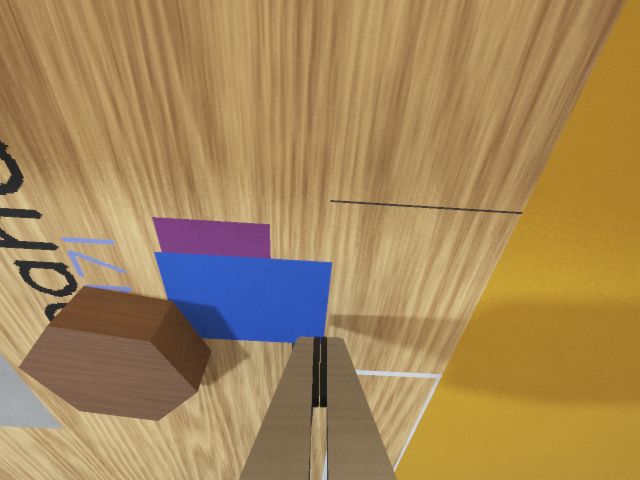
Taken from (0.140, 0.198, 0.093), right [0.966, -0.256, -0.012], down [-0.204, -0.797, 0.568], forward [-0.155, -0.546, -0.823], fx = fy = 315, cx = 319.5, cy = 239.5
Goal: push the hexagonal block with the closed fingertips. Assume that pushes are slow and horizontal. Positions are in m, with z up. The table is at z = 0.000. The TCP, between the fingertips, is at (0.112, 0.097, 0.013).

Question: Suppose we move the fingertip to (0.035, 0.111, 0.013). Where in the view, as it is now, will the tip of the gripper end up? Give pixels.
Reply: (130, 349)

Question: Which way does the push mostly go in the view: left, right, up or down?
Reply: left

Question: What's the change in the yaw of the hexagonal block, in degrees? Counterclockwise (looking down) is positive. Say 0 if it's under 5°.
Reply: 15
